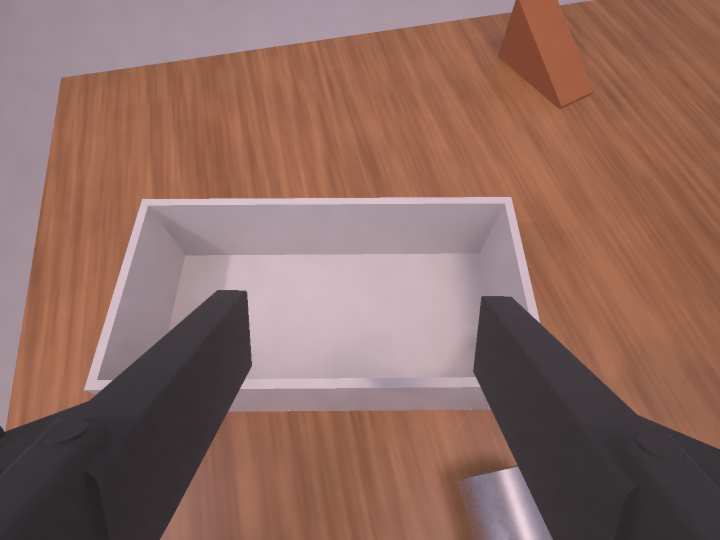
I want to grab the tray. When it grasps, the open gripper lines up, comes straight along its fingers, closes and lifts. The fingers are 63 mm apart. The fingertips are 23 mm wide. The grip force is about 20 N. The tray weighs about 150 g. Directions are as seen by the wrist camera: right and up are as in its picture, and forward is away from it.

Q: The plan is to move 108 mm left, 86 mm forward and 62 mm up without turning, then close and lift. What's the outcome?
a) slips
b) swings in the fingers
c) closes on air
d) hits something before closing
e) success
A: c

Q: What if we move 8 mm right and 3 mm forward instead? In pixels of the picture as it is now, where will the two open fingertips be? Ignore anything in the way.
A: (279, 328) and (501, 333)

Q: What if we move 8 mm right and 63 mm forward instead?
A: (307, 308) and (453, 312)

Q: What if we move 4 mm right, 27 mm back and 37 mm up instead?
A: (234, 172) and (531, 178)

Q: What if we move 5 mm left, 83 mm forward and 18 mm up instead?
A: (285, 267) and (417, 270)

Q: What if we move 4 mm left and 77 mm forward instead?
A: (285, 305) and (421, 309)

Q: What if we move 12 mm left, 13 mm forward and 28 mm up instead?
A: (223, 233) and (426, 237)

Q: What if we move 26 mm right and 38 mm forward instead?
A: (346, 315) and (517, 319)
